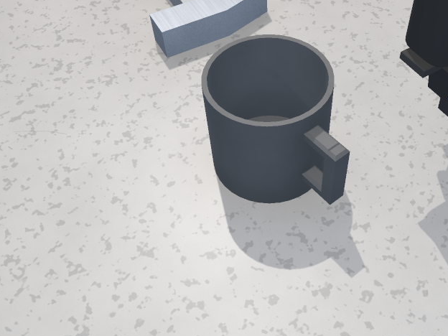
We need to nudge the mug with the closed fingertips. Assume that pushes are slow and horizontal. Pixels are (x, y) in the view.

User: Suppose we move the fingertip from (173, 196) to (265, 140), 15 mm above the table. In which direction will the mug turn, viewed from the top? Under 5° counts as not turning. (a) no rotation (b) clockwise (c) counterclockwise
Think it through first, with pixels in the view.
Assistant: In the view, it goes mostly right.
The center of mass is at (274, 131). Projected to the push's height, it's at (274, 148).
The push's line passes above the center of mass.
Pushing right, above the center of mass, turns it clockwise.
Answer: b
